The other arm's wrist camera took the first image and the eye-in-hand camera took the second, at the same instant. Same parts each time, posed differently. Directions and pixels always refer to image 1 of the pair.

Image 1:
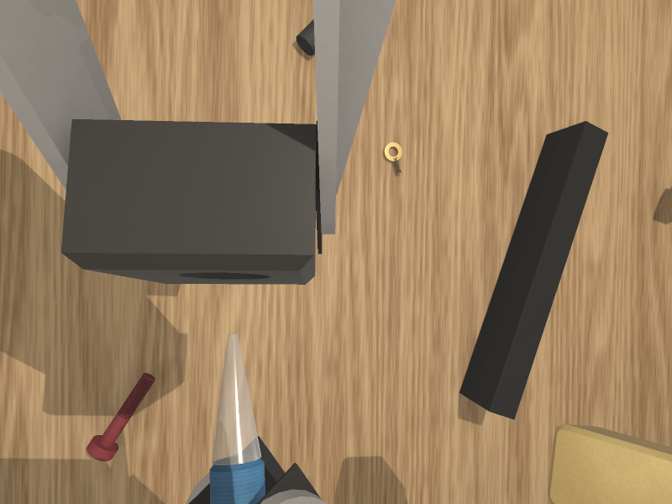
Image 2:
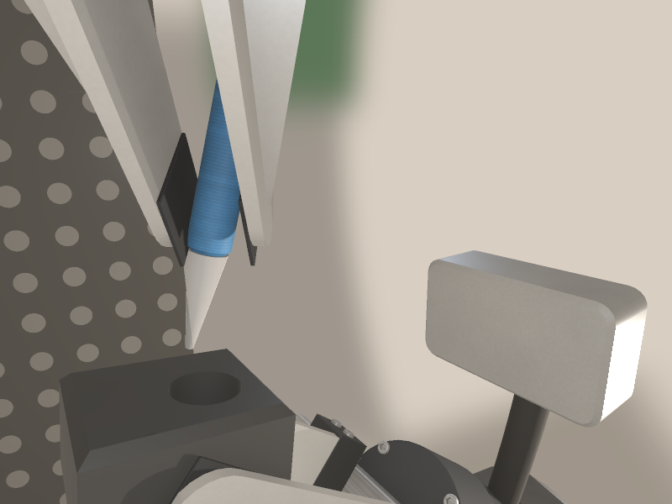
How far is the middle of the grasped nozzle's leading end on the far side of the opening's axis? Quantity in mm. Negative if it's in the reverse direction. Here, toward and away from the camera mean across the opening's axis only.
4.2
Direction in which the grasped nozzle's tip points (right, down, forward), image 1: [-0.09, -0.97, 0.24]

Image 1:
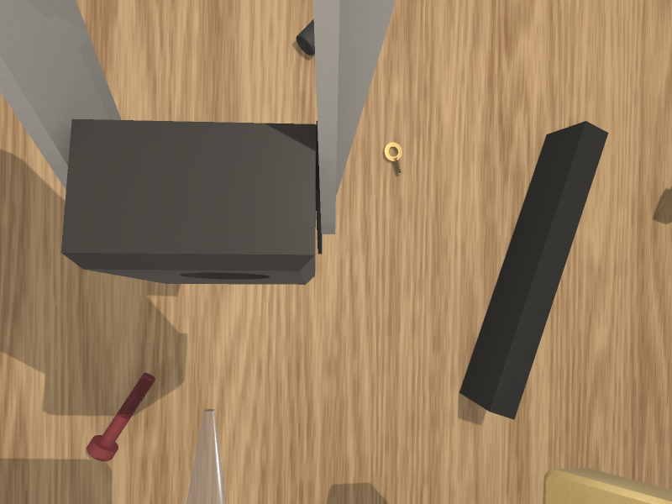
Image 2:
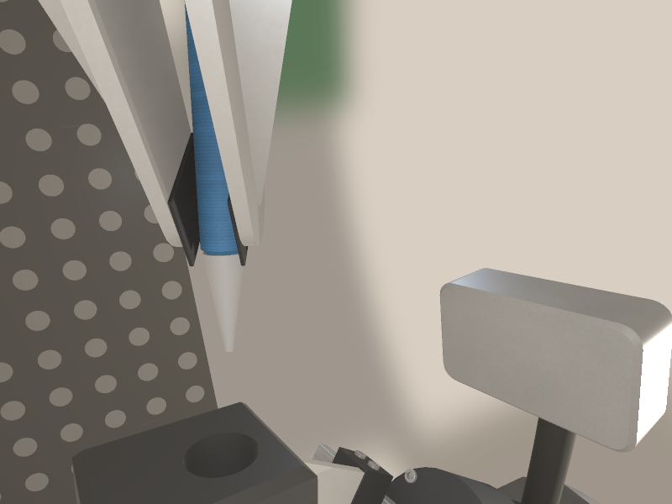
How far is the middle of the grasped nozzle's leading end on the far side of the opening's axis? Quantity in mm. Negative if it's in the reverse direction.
-3.0
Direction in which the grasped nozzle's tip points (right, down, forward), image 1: [0.00, -0.99, 0.12]
